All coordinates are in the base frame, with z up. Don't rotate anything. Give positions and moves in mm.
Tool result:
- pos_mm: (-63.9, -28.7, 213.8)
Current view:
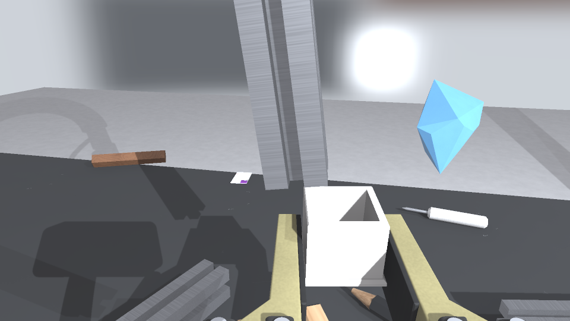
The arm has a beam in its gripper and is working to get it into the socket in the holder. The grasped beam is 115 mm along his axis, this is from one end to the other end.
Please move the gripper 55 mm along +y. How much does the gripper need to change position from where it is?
(0.0, 55.0, 0.0)
